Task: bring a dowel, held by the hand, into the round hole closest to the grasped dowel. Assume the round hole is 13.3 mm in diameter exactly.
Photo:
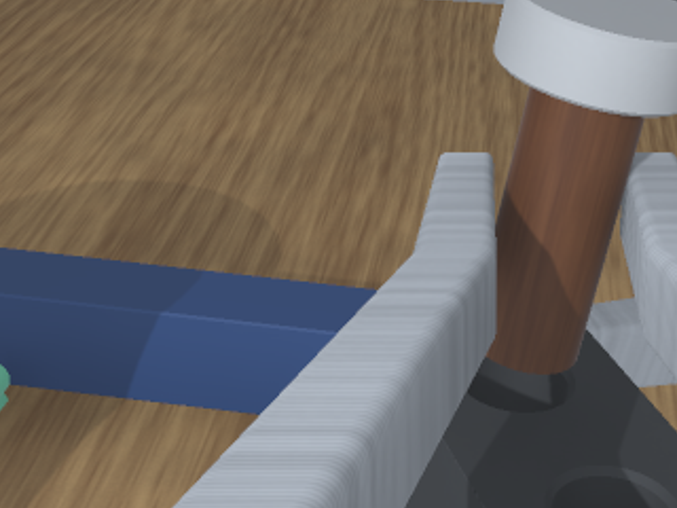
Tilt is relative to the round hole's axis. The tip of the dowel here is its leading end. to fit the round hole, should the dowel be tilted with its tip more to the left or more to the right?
right
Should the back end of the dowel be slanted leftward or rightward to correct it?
It should be slanted leftward.
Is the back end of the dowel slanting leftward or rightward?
It slants rightward.
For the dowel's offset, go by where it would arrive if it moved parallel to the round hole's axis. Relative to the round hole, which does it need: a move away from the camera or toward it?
away
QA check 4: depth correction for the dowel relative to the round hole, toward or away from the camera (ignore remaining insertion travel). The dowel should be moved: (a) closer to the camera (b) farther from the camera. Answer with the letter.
b
